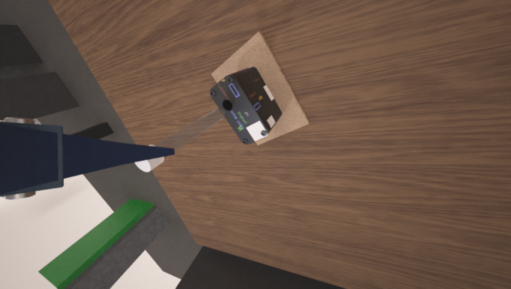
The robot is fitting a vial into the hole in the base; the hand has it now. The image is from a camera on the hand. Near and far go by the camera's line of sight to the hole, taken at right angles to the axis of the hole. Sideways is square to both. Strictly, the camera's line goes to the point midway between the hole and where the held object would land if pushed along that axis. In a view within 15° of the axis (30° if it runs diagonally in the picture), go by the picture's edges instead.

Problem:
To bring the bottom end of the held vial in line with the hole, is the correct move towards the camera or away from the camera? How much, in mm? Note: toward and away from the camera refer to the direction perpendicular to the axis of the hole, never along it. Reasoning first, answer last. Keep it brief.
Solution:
Leading end at (223, 111), hole at (227, 105)
Gap along the axis ≈ 5.5 mm
Pushed straight in, it lands at (226, 109)
Its miss has a component of 3.2 px away from the camera
Scale that way ≈ 0.7 px/mm
Offset = 3.2 / 0.7 = 4.6 mm
Final answer: Towards, 4.6 mm
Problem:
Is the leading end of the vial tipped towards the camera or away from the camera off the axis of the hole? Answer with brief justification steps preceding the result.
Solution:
If it were straight, the vial would be seen about 39° from end-on
It's seen about 37° from end-on
Its rear end leans 39 - 37 = 2° towards the camera, so its leading end points away from the camera
Final answer: Away
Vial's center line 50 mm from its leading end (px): (195, 129)
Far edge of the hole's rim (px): (223, 107)
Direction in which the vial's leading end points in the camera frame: [0.36, -0.47, 0.81]
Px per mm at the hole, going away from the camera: 0.7
